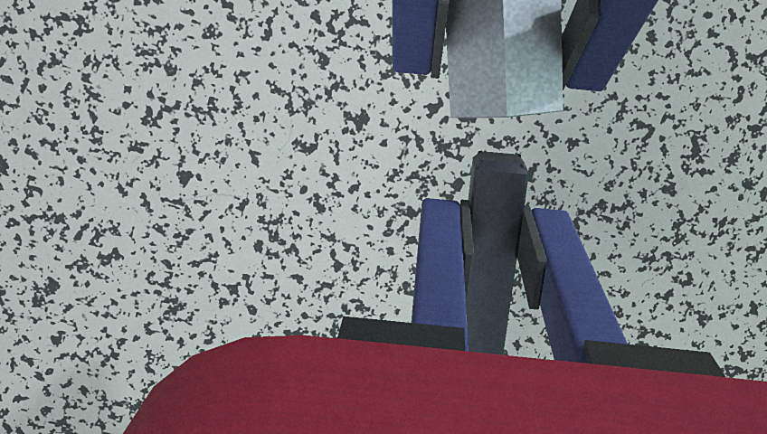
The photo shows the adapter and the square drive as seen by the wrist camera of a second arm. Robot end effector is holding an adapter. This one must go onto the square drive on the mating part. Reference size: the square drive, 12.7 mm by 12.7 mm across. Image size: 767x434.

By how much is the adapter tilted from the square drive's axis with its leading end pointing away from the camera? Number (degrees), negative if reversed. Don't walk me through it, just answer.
-6
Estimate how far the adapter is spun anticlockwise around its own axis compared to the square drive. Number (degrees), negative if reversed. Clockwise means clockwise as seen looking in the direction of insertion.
-4
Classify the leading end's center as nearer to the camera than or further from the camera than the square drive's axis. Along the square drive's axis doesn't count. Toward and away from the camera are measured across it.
Further
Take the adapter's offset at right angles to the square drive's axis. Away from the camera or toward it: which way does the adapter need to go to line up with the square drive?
toward
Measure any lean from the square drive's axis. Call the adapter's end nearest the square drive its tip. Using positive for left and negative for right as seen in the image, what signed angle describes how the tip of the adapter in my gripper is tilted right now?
-9°
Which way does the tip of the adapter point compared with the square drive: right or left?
Right
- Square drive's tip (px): (501, 157)
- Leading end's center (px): (505, 112)
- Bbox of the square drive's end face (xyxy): [478, 150, 525, 164]
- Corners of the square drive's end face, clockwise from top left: (478, 150), (520, 153), (525, 164), (480, 160)
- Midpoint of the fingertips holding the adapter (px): (498, 63)
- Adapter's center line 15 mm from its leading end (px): (503, 48)
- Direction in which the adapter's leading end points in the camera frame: [0.07, 0.98, 0.21]
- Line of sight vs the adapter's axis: 86 degrees
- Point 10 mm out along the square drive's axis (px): (506, 115)
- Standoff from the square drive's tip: 10 mm
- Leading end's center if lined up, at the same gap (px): (506, 114)
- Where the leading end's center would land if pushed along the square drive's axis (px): (499, 154)
